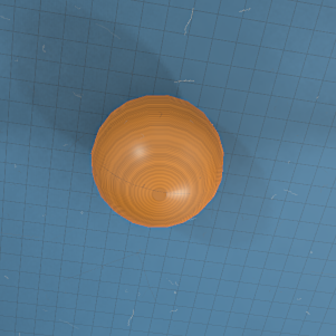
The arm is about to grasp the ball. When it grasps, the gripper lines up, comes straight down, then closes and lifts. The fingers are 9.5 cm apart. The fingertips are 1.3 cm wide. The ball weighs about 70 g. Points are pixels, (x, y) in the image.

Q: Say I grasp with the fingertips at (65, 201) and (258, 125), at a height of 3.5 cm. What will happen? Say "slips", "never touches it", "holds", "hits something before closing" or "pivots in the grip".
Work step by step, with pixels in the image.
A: Way in: clear.
The fingers overlap it by 2.5 cm from their tips.
Width at the pads: 5.9 cm
Once gripped, the pads press on it about 10° from head-on.
Weight: about 70 g
Center of mass: (157, 160), 0.1 cm horizontally from the middle of where it's gripped
The pads can hold that.
Answer: holds
